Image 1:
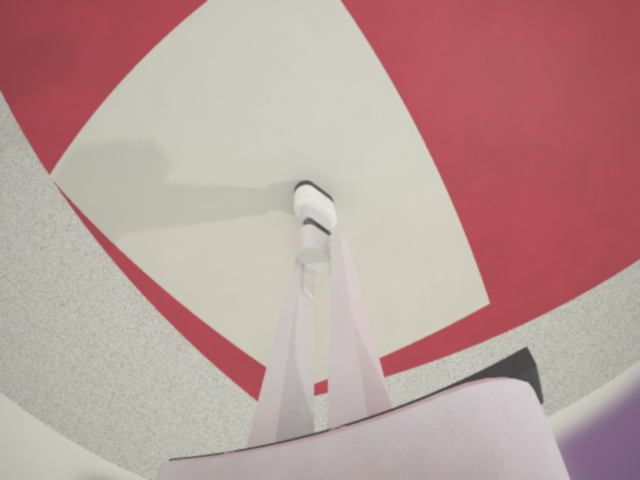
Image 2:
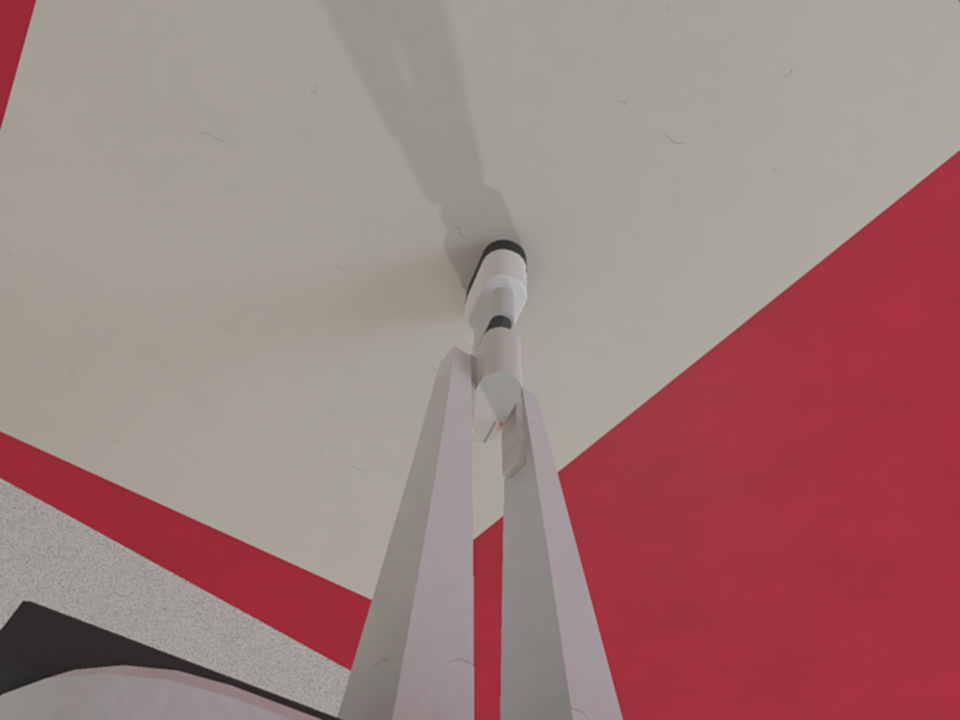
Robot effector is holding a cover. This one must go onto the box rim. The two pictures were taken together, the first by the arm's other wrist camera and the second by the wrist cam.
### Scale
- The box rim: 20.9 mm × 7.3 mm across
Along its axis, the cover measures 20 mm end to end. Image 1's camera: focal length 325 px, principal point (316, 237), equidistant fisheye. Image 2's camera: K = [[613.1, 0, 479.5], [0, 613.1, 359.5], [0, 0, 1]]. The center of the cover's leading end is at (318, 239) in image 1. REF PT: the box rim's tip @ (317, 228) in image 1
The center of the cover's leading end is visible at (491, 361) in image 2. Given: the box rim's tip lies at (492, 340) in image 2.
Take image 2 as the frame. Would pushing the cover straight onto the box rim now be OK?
Yes. It's lined up and straight, so guide it straight on.

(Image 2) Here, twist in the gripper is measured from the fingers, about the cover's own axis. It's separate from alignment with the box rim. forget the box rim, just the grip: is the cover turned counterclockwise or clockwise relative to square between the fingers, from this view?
counterclockwise

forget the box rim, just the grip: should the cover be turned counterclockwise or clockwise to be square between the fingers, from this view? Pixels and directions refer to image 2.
clockwise

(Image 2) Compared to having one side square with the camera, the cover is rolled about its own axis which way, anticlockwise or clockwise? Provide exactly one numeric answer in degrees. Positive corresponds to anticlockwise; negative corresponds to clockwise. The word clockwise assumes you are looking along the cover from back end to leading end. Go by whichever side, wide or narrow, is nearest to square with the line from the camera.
-20
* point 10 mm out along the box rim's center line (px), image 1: (318, 239)
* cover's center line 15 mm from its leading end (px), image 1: (320, 257)
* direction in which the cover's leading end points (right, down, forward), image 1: [-0.06, -0.56, 0.82]
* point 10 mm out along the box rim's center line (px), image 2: (491, 360)
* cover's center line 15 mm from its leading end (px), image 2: (489, 396)
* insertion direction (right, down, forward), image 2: [0.05, -0.59, 0.81]
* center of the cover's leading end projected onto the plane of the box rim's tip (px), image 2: (492, 340)
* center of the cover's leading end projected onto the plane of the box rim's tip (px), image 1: (317, 228)

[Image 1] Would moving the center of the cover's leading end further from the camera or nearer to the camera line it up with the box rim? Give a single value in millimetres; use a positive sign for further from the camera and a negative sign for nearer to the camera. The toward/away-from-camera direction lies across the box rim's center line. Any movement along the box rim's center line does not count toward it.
0
